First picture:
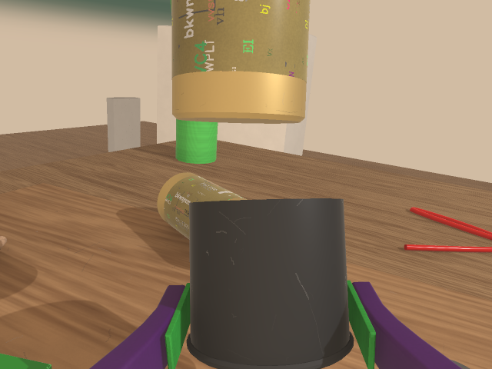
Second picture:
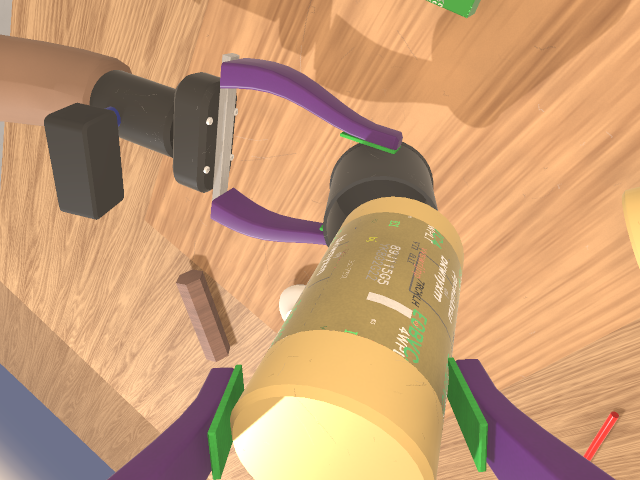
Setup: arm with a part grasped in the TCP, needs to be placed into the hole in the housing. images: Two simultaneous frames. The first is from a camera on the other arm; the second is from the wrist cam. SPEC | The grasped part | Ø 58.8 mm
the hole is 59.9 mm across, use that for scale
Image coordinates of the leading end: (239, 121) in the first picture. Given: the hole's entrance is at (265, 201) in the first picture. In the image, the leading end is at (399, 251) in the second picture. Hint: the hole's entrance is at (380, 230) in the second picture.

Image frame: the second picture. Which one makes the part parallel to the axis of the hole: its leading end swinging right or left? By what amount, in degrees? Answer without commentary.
Left, 12°

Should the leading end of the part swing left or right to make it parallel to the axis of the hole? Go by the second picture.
Left

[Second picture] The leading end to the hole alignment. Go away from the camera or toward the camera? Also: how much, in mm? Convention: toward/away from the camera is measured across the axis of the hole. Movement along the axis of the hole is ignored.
Away, 9.0 mm

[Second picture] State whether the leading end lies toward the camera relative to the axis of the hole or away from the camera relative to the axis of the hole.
Toward
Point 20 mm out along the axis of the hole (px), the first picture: (264, 154)
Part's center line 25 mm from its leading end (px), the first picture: (240, 63)
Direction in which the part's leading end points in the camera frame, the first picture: [-0.02, 0.99, 0.13]
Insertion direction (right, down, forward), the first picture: [0.02, 1.00, -0.08]
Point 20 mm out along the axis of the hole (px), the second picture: (380, 249)
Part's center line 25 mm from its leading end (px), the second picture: (388, 283)
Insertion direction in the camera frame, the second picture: [0.09, -0.51, 0.86]
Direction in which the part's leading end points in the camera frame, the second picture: [0.30, -0.50, 0.81]
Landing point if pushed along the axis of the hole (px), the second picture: (396, 215)
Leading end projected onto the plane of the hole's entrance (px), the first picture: (240, 202)
